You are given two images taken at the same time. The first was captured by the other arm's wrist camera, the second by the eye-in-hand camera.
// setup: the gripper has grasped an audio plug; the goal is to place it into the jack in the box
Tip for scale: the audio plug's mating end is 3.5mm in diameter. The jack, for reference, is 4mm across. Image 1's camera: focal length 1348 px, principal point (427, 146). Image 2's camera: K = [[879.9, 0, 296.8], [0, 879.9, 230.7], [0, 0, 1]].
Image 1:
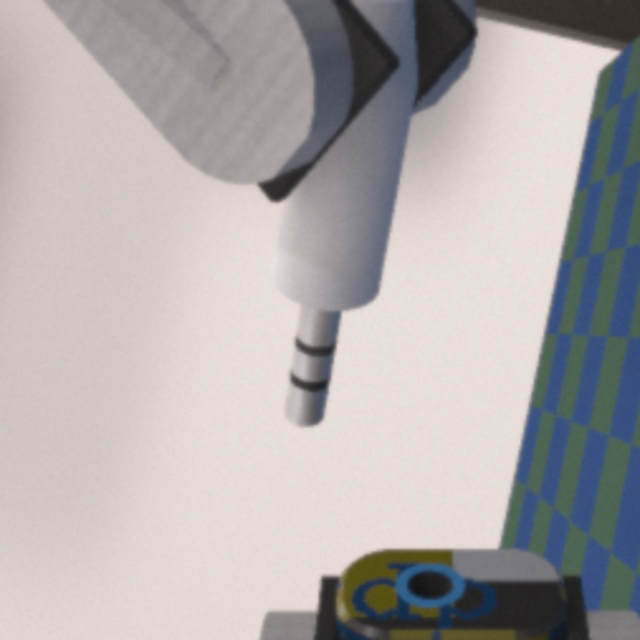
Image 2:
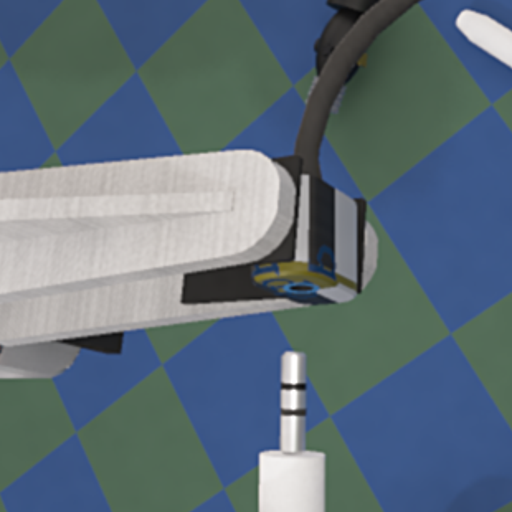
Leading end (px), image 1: (303, 419)
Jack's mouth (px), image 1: (430, 585)
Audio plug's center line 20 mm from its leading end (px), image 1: (336, 217)
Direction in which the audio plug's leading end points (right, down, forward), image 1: [-0.17, 0.89, 0.42]
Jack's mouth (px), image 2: (301, 288)
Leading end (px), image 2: (294, 352)
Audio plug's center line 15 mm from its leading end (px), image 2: (292, 461)
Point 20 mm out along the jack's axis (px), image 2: (299, 416)
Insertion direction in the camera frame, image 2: [0.01, -0.95, 0.33]
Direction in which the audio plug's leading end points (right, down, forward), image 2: [0.02, -0.99, 0.13]
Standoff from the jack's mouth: 12.7 mm
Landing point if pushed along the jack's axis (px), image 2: (295, 265)
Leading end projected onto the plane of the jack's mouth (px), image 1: (307, 544)
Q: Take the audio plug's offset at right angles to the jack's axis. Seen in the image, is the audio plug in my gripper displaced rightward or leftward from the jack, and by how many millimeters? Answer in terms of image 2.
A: Leftward, 0.9 mm
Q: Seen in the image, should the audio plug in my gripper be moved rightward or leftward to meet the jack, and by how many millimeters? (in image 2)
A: Rightward, 0.9 mm
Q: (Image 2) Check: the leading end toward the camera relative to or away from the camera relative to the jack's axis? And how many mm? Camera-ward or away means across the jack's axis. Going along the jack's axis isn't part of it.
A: 12.3 mm toward
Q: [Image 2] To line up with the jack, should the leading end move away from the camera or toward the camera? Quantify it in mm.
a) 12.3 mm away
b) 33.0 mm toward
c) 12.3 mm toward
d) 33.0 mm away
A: a
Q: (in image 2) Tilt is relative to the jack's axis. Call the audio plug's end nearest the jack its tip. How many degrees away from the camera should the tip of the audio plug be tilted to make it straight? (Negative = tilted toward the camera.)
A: 12°
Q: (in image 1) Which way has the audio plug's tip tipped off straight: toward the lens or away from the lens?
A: Away from the lens, by 7°.
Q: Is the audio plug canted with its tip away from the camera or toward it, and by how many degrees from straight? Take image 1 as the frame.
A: Tip away from the camera, 7°
